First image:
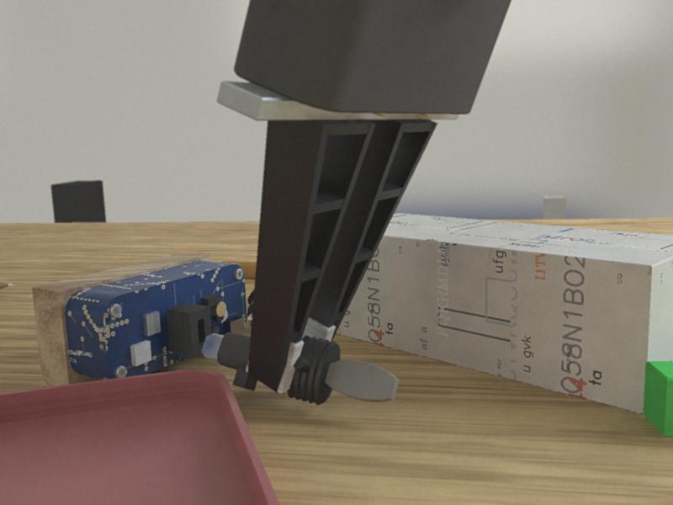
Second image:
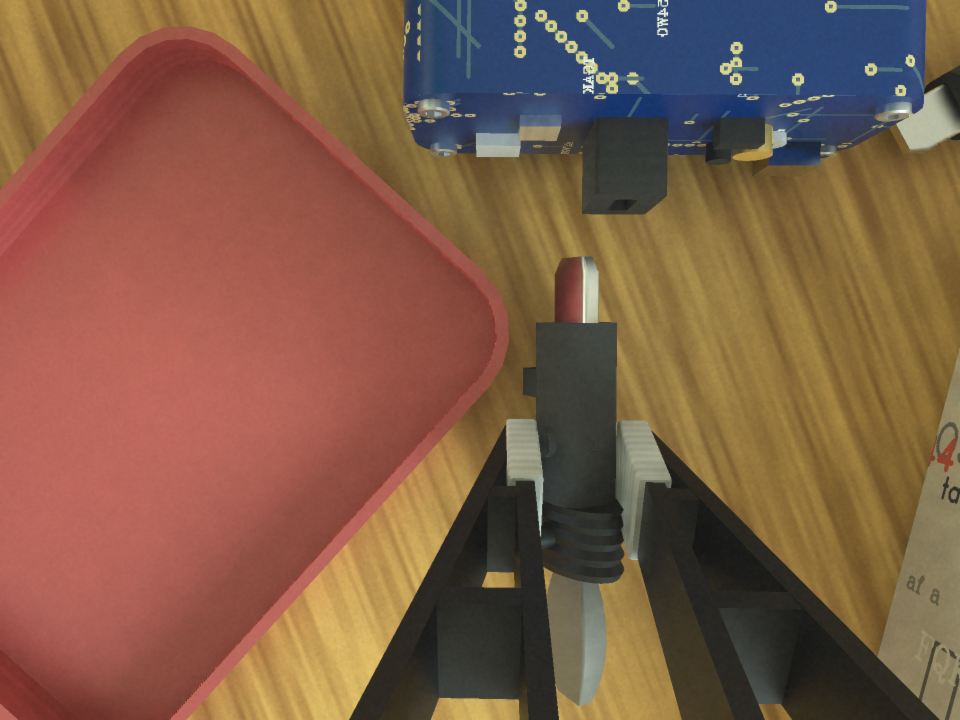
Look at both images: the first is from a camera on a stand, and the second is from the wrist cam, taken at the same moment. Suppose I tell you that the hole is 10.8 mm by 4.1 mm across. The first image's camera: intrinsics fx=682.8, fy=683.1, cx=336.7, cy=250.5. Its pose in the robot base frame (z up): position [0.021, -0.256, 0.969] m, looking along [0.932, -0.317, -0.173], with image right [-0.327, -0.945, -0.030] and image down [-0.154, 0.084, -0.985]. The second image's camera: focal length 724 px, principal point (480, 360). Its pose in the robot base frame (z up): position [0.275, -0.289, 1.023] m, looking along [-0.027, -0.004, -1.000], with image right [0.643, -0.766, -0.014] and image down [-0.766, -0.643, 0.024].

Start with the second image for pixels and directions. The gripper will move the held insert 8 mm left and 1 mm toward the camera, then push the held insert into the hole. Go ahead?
No. That move goes the wrong way. Swing the held insert's tail end 3° toward the camera, pivoting on its leading end. Twist it 30° counterclockwise, as seen from its tail end. Shift the held insert 8 mm right and 1 mm toward the camera. Then guide it straight in.
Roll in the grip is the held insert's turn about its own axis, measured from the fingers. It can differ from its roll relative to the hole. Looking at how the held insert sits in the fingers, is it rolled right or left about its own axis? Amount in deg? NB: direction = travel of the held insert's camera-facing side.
right, 31°
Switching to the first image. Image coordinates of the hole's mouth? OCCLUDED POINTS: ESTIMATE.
(201, 331)
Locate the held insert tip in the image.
(205, 344)
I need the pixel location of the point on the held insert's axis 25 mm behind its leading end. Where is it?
(253, 355)
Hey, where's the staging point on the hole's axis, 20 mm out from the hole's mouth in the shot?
(237, 337)
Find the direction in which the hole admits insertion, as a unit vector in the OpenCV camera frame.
[-0.85, -0.07, 0.52]
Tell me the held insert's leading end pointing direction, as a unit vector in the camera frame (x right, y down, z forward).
[-0.86, -0.11, 0.50]
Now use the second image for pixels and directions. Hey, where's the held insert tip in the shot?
(576, 257)
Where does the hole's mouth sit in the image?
(621, 205)
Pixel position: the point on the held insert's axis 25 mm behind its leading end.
(575, 387)
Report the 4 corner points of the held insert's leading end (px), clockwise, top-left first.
(559, 258), (582, 256), (594, 256), (570, 258)
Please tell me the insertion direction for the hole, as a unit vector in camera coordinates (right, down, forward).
[0.01, -1.00, -0.02]
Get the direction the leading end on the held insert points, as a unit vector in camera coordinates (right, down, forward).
[0.00, -1.00, -0.07]
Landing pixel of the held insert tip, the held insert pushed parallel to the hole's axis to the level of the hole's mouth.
(577, 207)
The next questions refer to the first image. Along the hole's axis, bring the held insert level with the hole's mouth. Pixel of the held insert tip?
(188, 341)
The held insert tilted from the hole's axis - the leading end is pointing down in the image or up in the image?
up
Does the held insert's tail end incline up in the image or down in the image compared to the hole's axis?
down
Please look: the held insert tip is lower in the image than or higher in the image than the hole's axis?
lower
